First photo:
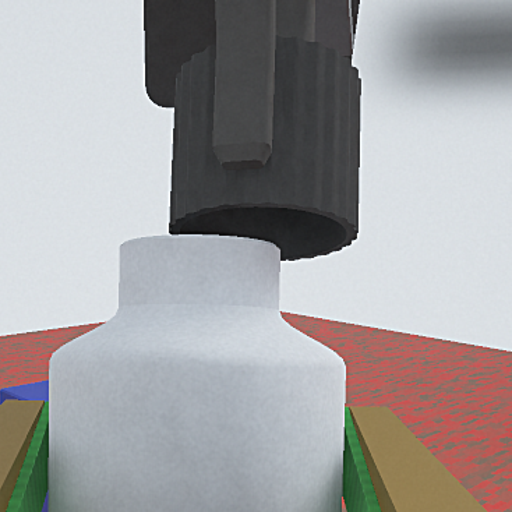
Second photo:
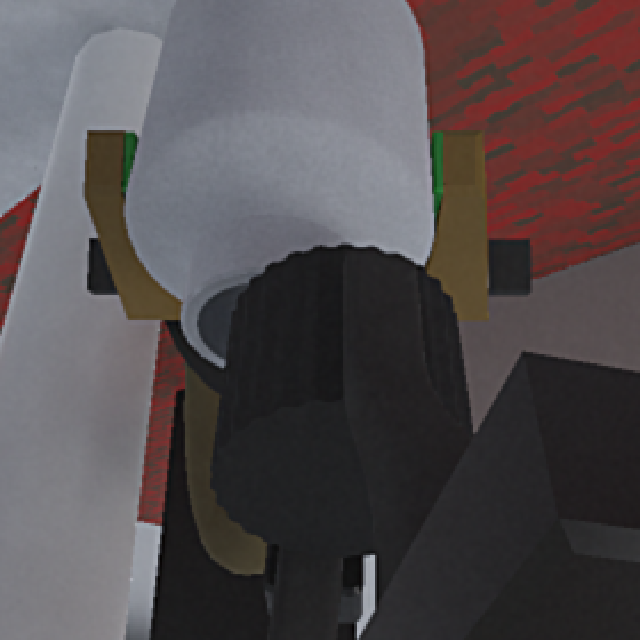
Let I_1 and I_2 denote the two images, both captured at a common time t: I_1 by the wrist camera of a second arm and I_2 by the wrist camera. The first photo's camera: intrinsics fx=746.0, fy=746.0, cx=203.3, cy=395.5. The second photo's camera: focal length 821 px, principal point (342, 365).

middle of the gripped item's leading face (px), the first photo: (262, 235)
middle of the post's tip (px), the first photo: (200, 247)
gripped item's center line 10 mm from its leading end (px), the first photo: (264, 178)
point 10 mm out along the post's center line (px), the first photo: (201, 185)
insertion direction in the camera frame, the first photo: [-0.02, 1.00, 0.06]
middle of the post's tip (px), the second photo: (272, 331)
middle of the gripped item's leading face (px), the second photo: (344, 333)
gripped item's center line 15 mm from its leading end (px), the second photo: (344, 416)
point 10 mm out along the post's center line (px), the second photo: (267, 389)
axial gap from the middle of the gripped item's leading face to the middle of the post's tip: 2.5 mm
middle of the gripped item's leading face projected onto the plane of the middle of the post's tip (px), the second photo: (344, 319)
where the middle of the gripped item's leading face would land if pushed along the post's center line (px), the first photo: (262, 250)

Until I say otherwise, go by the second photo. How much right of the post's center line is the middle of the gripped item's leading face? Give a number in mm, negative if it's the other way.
10.1

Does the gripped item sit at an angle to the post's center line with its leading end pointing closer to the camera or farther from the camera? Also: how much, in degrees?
9° farther

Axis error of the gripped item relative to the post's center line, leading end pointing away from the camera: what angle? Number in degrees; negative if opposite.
9

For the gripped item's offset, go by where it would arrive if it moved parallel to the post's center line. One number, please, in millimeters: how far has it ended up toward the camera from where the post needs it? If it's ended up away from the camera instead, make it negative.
+3.6 mm

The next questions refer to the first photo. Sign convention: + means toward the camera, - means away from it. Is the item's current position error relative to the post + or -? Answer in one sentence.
The error is -.
